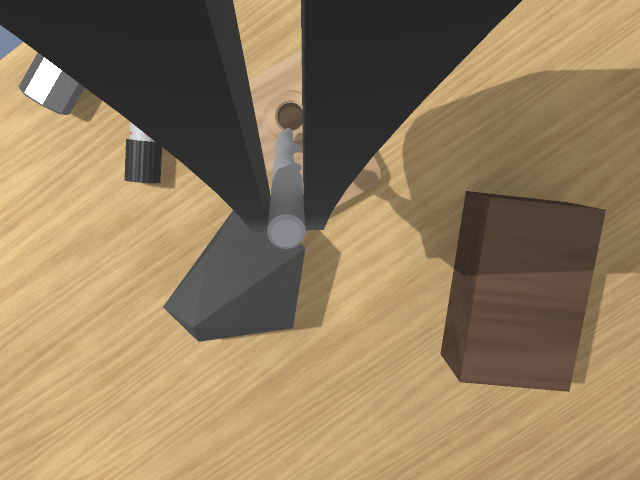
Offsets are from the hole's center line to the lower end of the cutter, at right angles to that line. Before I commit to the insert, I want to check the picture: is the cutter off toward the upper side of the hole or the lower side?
It's off toward the lower side in the picture.

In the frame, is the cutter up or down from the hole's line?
It's down from the line in the frame.

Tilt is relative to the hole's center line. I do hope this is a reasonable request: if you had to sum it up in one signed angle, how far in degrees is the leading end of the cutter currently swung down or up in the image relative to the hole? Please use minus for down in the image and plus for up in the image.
+16°

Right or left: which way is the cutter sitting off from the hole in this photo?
left

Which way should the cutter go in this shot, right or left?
It should go right.
